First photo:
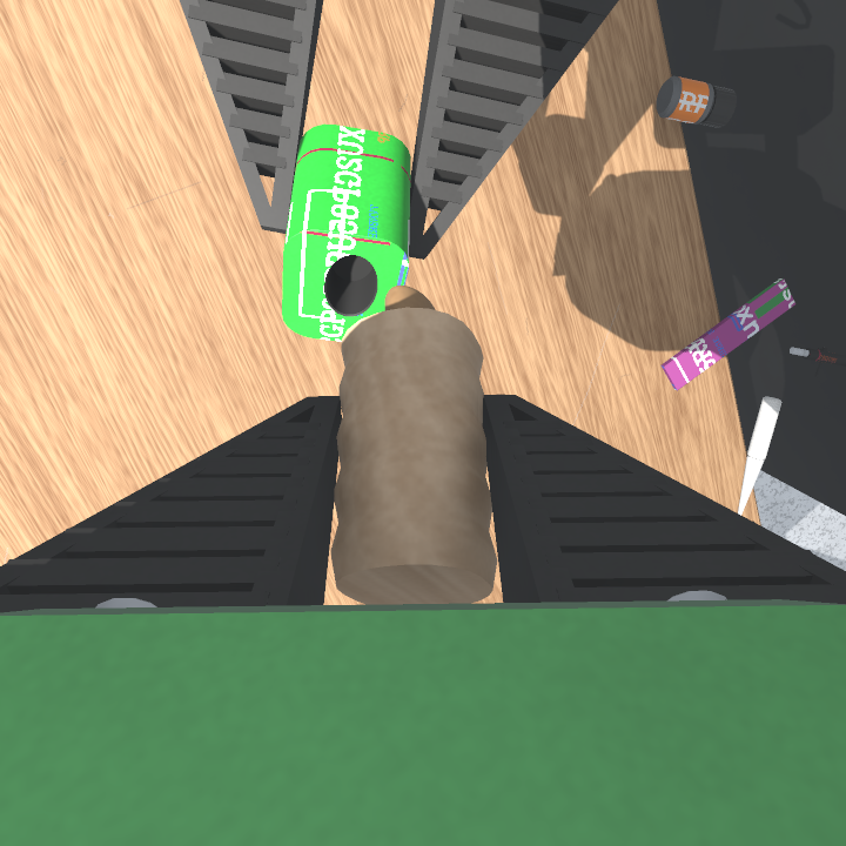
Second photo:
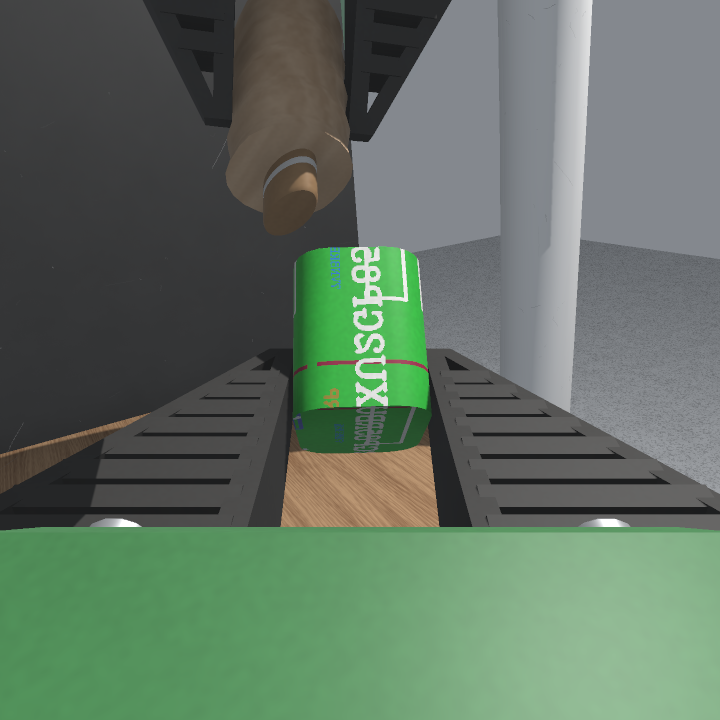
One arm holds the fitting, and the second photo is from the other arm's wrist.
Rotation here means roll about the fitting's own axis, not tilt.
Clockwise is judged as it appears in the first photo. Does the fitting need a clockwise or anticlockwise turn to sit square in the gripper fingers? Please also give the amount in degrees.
22° clockwise

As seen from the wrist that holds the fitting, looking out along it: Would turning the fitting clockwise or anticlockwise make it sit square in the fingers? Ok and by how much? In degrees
22° clockwise

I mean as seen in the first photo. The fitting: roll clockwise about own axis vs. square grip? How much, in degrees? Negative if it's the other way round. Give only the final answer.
-22
